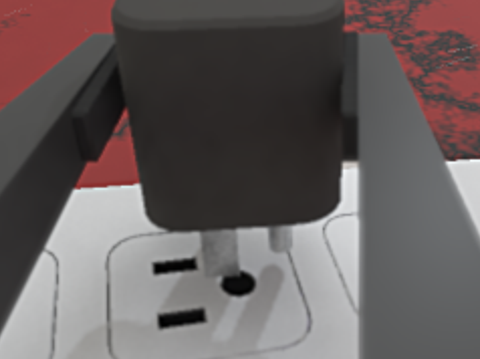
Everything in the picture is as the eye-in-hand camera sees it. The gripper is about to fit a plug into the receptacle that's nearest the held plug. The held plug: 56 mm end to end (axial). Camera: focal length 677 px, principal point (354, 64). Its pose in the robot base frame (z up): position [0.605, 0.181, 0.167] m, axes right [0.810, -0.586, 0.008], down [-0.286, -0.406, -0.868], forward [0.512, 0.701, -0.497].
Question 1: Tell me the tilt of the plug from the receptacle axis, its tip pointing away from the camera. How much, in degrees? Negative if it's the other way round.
2
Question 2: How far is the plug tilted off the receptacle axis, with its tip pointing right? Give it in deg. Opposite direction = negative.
8
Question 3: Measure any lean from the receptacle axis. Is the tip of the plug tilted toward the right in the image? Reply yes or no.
yes
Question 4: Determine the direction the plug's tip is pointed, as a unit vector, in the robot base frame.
[-0.02, 0.00, -1.00]
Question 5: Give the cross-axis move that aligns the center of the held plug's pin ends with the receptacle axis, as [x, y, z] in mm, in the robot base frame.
[-10.9, -3.8, 1.4]
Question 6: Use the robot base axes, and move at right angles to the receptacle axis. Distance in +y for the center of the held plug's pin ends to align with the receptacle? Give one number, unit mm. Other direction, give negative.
-4
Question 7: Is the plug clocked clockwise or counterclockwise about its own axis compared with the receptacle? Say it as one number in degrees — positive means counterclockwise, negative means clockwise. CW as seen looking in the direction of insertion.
-12
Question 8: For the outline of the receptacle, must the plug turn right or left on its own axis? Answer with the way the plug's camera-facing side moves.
Right
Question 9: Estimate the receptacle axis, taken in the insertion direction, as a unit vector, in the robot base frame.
[-0.15, 0.05, -0.99]
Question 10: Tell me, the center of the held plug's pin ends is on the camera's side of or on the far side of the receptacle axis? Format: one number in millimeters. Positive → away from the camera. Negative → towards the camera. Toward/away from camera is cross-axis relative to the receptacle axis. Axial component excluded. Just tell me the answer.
9
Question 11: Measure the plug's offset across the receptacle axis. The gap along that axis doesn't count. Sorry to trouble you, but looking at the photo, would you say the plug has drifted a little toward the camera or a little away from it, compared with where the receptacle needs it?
away
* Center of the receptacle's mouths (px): (206, 287)
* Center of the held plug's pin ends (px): (250, 248)
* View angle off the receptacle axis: 44°
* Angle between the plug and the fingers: 90°
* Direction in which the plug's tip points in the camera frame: [-0.02, 0.87, 0.49]
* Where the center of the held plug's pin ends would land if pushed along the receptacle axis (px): (250, 255)
